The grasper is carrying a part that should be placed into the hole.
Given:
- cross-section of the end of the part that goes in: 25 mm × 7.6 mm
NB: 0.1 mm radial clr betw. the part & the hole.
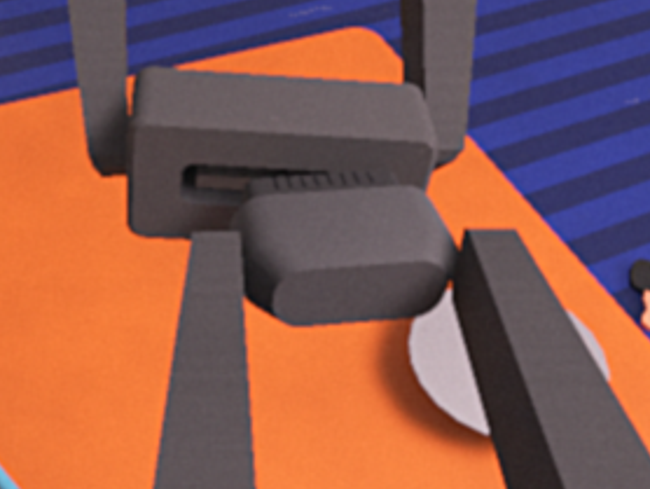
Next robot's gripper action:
Swing the part's back end 7 degrees to the left and 5 degrees away from the viewer, pivoting on its leading end. Turn it 5 degrees clockwise, as seen from its back end. Move the part 0.97 cm to the left and 0.16 cm toward the viewer. Then push it straight in.
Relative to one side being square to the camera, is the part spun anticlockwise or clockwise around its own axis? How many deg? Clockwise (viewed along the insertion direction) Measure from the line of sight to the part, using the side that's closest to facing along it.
Clockwise, 22 degrees
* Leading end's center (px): (318, 194)
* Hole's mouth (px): (257, 187)
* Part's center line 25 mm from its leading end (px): (355, 282)
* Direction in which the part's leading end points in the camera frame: [-0.12, -0.60, 0.79]
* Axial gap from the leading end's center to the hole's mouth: 0.17 cm
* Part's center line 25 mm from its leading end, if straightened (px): (334, 298)
